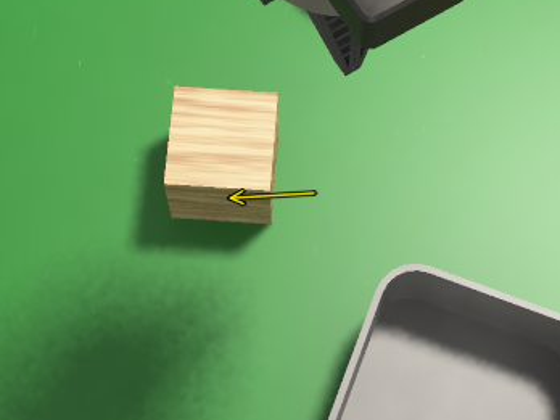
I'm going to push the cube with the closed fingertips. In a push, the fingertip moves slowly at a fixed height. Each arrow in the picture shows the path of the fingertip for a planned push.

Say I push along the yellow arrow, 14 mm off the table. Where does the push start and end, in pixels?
From (314, 193) to (230, 198)

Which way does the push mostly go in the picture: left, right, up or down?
left

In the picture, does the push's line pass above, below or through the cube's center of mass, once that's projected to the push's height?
Below it

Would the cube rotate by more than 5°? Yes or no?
Yes
